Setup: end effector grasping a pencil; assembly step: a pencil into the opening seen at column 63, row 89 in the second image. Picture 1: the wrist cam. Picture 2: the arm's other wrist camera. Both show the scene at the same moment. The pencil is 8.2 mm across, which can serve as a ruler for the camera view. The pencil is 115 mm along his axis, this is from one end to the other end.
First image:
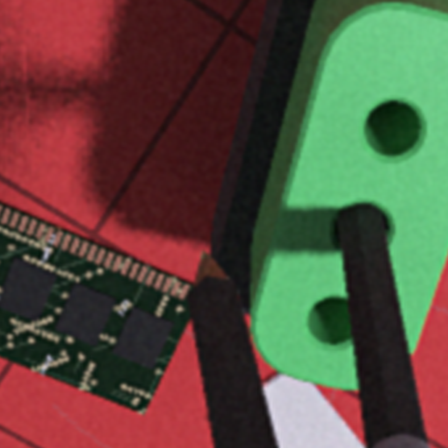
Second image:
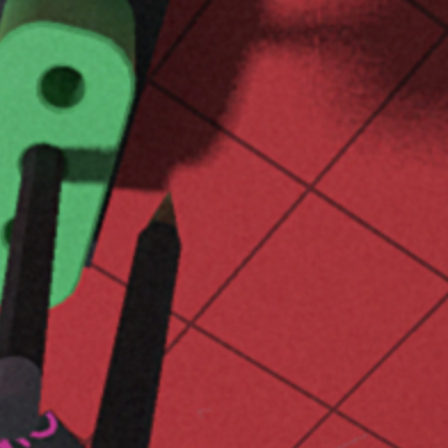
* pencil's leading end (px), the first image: [204, 253]
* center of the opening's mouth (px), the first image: [333, 323]
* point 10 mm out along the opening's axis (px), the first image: [336, 349]
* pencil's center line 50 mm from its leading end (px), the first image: [237, 406]
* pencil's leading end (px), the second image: [169, 193]
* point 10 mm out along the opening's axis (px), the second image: [60, 109]
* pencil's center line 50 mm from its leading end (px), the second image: [141, 338]
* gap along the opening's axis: 10.8 mm
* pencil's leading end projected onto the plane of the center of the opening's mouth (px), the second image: [167, 169]
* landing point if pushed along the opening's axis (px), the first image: [206, 227]
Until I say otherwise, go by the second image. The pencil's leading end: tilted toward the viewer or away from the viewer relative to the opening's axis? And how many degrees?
0 deg
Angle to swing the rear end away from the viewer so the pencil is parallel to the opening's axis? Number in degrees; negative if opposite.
0
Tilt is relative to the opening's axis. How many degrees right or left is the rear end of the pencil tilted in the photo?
7° left.
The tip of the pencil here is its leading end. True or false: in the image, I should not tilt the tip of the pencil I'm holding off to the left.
False
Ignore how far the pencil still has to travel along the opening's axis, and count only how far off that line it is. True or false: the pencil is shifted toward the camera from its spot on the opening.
False
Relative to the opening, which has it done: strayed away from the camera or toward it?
away
